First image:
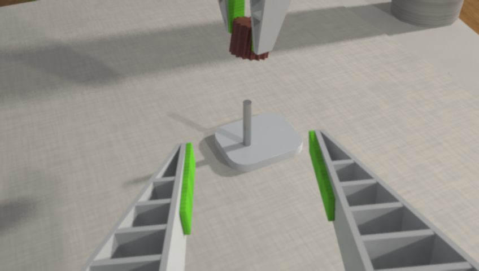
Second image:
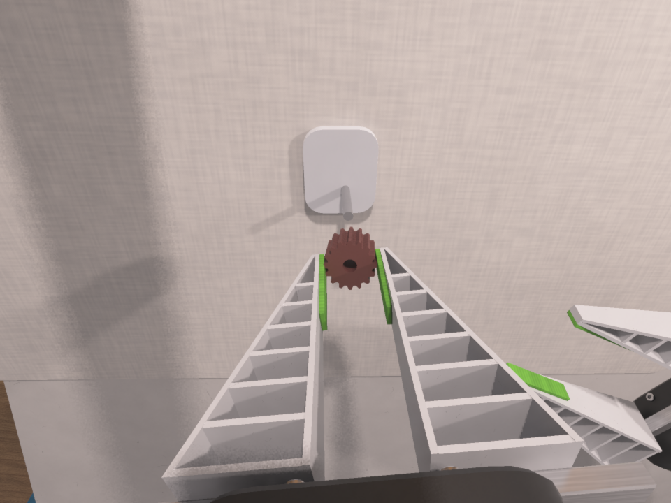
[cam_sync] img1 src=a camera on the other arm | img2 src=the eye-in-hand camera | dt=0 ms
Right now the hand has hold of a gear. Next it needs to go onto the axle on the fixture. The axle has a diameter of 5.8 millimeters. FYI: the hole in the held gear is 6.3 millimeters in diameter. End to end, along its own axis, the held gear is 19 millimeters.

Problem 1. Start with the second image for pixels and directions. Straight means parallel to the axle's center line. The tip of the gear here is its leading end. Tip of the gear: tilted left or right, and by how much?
Right by 4°
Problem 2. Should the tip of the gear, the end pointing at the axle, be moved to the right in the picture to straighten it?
No
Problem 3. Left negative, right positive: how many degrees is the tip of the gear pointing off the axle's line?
4°
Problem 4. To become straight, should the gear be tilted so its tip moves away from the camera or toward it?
It should be tilted so its tip moves toward the camera.
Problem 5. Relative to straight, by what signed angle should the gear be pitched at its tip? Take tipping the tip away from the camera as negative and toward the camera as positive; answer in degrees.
+12°
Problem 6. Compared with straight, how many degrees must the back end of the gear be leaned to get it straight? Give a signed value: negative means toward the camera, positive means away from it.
+12°
